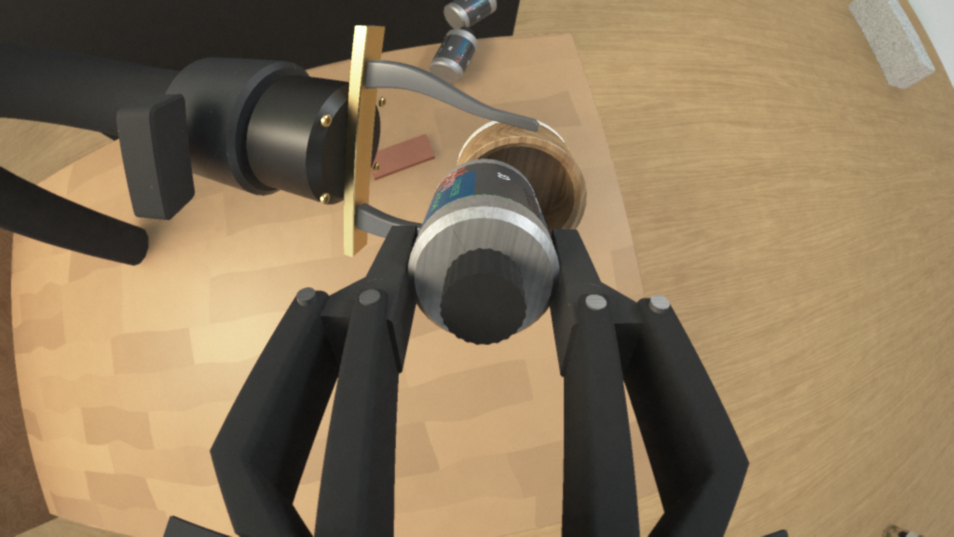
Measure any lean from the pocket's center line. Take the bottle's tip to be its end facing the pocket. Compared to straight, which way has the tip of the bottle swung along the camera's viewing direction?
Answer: Away from the camera

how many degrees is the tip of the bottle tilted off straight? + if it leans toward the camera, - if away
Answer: -7°

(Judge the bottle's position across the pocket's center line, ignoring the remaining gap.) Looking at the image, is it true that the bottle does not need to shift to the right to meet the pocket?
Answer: No
